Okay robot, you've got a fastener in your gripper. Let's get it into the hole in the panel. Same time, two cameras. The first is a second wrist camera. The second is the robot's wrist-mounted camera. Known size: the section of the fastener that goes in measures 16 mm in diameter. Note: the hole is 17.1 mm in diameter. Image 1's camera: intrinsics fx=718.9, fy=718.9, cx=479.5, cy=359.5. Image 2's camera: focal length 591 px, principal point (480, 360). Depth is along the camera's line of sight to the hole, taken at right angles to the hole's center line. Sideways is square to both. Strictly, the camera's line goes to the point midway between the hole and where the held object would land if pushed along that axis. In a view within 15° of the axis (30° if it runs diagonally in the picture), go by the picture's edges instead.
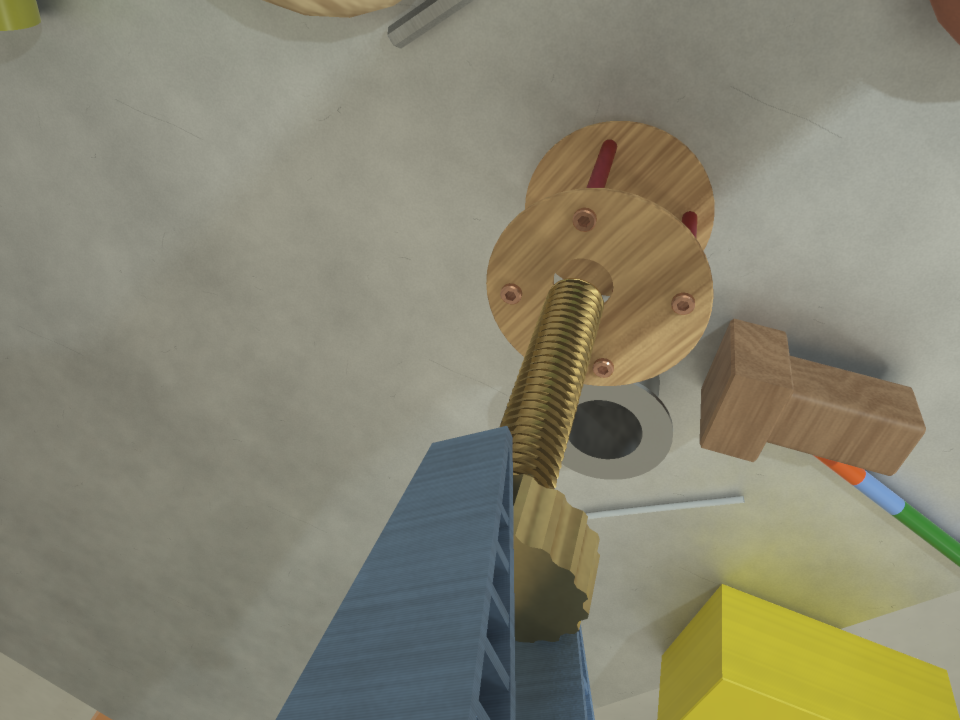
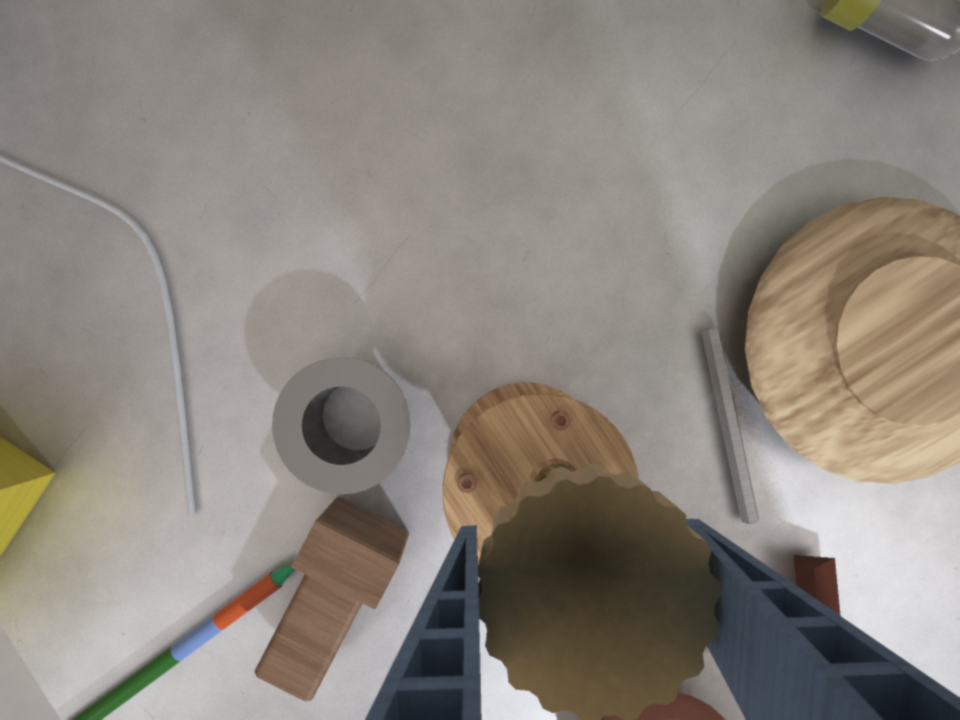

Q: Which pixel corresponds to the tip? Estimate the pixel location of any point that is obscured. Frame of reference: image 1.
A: (575, 300)

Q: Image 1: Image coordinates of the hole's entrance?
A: (582, 285)

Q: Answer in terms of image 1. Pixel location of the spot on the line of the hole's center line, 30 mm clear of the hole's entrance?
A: (564, 345)

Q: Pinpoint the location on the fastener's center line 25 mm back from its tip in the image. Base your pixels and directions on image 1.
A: (557, 359)

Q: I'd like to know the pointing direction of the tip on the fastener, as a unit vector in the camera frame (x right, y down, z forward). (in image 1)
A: [0.28, -0.64, 0.71]

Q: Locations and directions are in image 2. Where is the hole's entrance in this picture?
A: (554, 484)

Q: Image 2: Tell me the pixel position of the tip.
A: (558, 488)

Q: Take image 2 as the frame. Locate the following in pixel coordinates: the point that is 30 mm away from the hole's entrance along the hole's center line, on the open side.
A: (570, 511)

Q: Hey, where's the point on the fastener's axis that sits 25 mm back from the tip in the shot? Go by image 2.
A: (564, 506)

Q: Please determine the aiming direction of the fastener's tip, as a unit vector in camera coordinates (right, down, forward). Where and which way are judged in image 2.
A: [0.07, 0.02, 1.00]

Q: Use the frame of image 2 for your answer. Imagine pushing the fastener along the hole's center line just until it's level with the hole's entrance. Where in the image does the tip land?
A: (554, 482)

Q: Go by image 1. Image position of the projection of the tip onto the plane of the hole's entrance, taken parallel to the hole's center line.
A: (579, 286)

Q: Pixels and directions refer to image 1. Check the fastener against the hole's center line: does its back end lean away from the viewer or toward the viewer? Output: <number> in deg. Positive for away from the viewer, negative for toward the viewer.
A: 5

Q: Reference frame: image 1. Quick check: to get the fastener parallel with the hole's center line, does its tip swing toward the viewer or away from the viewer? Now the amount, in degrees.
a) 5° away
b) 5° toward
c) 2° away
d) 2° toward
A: a

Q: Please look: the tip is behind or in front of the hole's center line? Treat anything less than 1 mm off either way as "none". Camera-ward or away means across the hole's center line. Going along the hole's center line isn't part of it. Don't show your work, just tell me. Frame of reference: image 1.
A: none
